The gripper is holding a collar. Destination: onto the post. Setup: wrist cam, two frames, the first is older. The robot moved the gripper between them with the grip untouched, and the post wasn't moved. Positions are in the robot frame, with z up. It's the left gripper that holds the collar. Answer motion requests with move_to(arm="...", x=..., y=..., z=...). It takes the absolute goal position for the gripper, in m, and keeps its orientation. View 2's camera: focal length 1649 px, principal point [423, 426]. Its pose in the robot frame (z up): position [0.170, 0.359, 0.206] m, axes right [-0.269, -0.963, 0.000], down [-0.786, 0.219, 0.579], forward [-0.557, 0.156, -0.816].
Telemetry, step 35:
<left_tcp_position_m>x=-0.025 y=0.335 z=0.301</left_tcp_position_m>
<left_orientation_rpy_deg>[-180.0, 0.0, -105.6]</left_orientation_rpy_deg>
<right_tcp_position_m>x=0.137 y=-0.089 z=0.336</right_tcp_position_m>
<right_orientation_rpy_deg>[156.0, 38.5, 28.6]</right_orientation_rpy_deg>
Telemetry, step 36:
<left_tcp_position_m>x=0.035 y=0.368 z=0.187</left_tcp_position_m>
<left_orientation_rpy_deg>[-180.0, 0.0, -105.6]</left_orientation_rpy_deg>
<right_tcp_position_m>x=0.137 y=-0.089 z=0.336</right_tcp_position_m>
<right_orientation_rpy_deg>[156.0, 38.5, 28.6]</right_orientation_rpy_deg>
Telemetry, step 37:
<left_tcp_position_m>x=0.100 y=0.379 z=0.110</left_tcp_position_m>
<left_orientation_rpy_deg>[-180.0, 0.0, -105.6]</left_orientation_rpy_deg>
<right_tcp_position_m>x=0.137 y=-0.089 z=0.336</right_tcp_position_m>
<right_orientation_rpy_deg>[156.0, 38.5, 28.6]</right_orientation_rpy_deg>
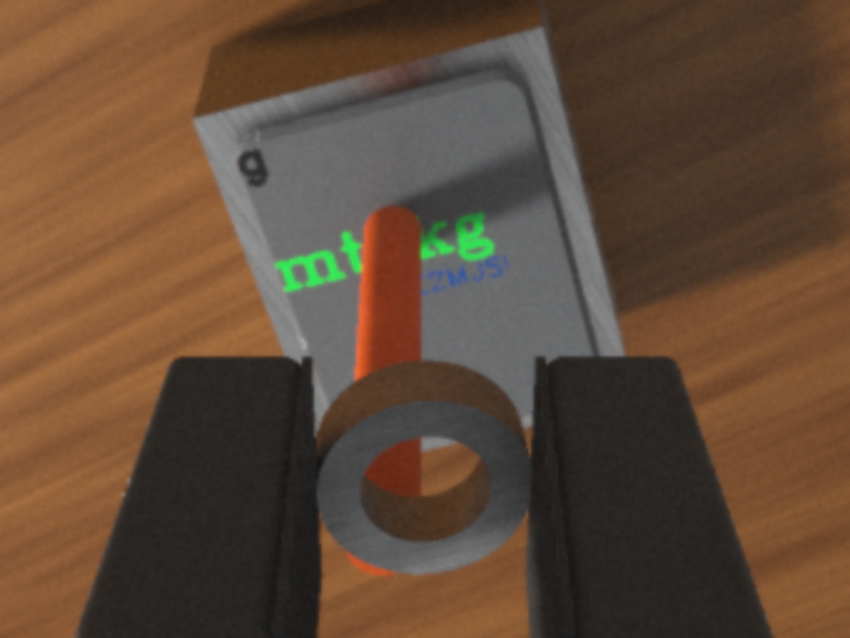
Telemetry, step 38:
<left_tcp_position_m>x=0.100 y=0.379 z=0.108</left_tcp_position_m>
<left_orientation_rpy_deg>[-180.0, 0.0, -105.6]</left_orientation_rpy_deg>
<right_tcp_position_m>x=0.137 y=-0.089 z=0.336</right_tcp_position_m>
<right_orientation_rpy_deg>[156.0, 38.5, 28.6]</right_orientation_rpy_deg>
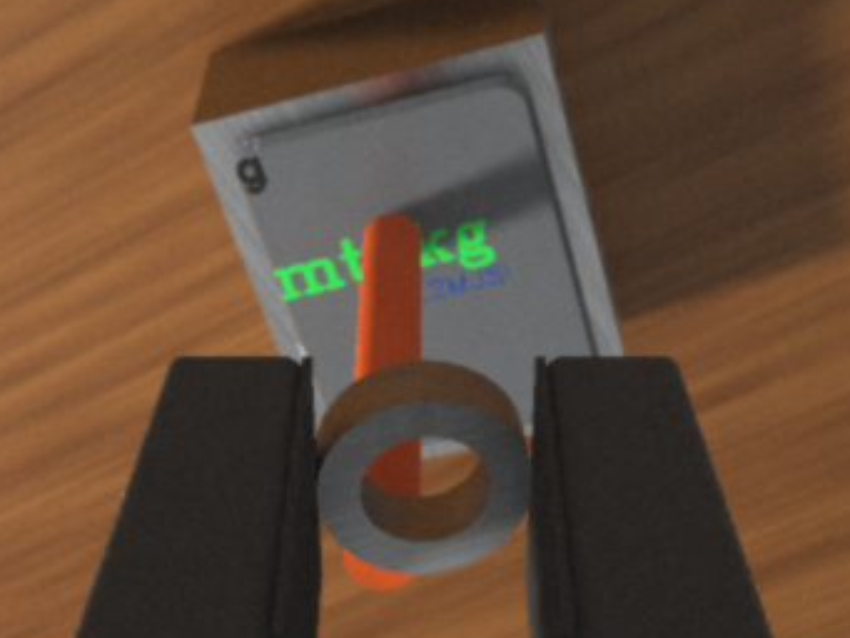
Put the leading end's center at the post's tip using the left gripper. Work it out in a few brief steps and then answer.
Now at x=0.100 y=0.379 z=0.108
Move by x=-0.011 y=0.006 z=-0.001
x: 0.100 - 0.011 = 0.089
y: 0.379 + 0.006 = 0.385
z: 0.108 - 0.001 = 0.107
Answer: move_to(arm="left", x=0.089, y=0.385, z=0.107)
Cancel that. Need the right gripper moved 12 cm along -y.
move_to(arm="right", x=0.137, y=-0.209, z=0.336)
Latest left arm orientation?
[-180.0, 0.0, -105.6]
